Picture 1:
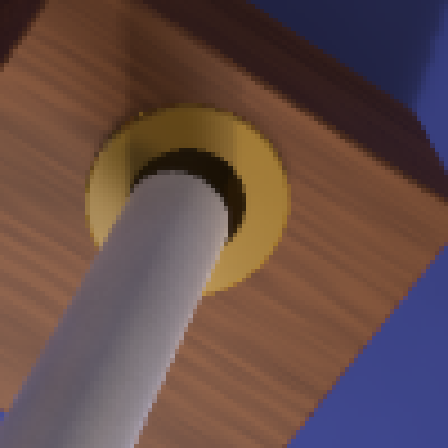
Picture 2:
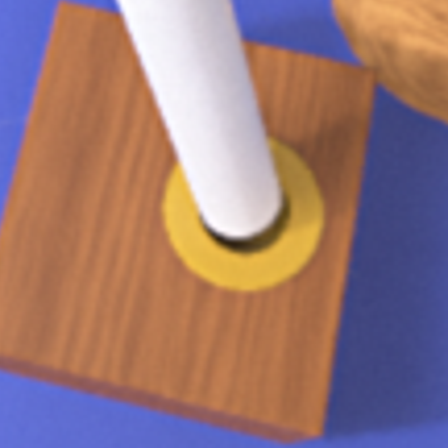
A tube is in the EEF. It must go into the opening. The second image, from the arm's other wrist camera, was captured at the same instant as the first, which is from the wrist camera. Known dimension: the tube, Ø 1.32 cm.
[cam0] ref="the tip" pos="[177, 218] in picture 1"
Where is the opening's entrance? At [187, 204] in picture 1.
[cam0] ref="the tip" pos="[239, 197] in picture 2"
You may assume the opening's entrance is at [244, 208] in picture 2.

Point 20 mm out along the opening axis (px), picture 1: [195, 268]
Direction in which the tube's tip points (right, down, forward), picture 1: [0.28, -0.43, 0.86]
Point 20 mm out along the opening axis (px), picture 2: [257, 180]
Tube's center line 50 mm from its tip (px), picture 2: [186, 35]
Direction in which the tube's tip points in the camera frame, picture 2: [0.25, 0.57, 0.78]
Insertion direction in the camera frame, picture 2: [0.03, 0.39, 0.92]
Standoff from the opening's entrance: 3.3 mm
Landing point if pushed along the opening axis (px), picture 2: [237, 201]
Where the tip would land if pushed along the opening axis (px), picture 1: [176, 208]

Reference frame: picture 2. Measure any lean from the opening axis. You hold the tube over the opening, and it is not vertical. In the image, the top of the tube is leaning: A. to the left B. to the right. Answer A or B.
A

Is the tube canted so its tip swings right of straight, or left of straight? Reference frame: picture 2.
Right

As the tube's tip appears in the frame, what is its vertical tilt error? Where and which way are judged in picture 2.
Tip tilted down

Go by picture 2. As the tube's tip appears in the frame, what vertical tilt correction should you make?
Tip tilted up

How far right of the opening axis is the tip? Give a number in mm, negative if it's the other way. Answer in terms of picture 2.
-1.0
